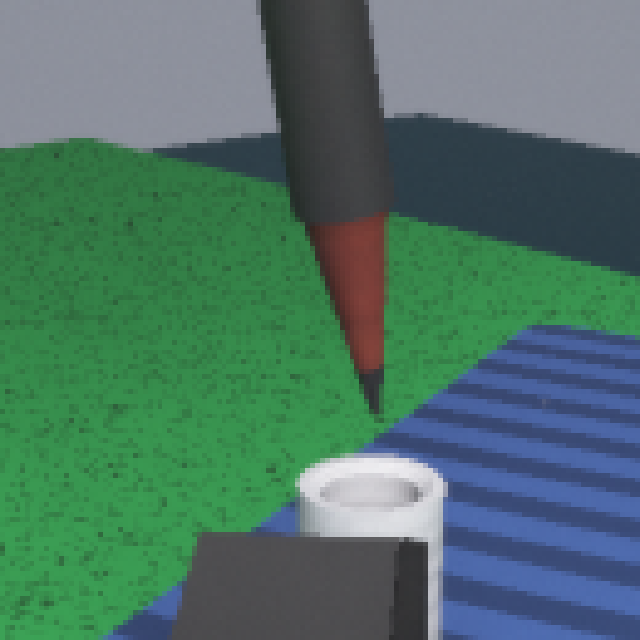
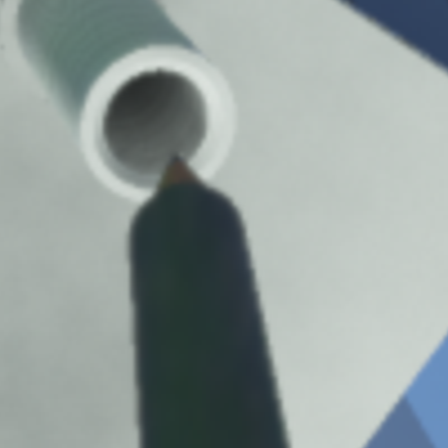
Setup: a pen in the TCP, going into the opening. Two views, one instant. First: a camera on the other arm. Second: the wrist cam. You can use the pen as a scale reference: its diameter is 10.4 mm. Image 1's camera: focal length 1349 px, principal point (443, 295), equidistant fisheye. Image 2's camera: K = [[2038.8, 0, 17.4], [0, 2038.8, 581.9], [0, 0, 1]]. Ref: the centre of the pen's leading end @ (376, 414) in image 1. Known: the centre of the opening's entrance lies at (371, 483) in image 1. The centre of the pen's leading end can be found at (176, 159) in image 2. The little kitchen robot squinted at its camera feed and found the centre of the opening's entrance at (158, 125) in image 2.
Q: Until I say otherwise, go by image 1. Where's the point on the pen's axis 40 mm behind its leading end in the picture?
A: (319, 43)
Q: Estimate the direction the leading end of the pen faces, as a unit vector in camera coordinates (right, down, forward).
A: [0.12, 0.92, 0.37]
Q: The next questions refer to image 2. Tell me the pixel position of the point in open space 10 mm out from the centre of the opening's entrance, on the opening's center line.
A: (180, 154)
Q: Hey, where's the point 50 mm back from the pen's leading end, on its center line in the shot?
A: (202, 356)
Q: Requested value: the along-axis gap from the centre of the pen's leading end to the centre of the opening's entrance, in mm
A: 8.4 mm
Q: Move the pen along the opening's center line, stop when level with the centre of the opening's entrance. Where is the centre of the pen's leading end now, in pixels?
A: (158, 134)
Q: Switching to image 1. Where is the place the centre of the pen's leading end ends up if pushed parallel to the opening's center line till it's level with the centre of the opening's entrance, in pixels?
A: (375, 486)
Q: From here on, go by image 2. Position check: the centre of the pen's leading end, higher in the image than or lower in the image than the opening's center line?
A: lower
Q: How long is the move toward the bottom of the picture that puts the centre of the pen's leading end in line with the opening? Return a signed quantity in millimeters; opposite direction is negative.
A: -0.9
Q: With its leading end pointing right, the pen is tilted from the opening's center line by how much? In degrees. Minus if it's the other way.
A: +10.5
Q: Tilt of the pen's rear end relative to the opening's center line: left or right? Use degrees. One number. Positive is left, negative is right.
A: +10.5
